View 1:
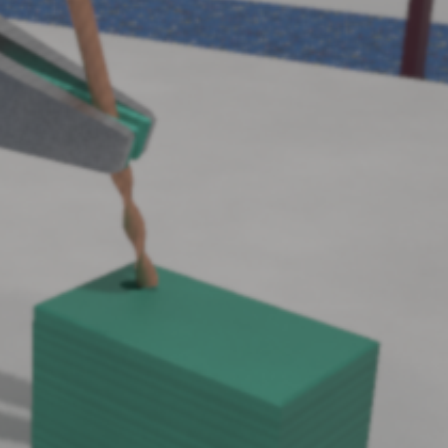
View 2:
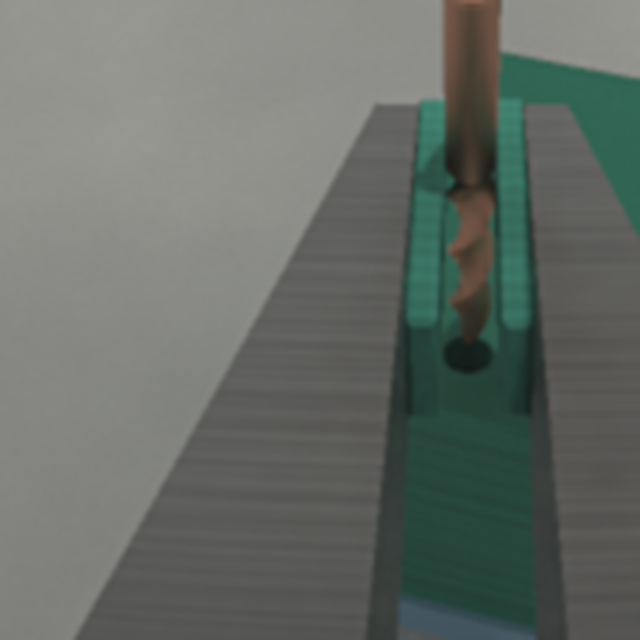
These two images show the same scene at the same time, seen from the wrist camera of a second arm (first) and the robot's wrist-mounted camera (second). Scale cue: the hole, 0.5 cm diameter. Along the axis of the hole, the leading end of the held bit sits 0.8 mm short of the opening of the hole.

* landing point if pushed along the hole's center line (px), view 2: (469, 329)
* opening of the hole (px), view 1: (132, 285)

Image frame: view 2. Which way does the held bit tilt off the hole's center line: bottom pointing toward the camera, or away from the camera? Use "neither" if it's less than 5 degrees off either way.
away

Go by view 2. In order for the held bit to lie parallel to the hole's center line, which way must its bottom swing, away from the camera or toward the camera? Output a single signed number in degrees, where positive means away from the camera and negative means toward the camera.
-17
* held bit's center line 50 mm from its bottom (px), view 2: (471, 46)
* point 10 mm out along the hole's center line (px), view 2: (468, 286)
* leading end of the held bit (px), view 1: (148, 285)
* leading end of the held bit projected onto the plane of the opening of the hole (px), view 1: (148, 288)
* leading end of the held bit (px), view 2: (469, 324)
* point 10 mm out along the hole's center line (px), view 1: (134, 238)
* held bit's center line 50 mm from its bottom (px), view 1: (87, 37)
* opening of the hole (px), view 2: (468, 354)

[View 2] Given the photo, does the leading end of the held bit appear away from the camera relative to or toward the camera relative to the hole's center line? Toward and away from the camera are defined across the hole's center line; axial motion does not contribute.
away
